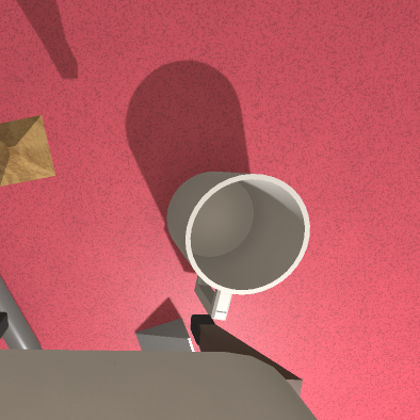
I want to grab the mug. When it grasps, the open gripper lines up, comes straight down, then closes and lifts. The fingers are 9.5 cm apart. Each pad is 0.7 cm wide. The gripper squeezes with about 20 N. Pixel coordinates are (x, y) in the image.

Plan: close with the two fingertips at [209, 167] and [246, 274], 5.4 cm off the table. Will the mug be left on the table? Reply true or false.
false
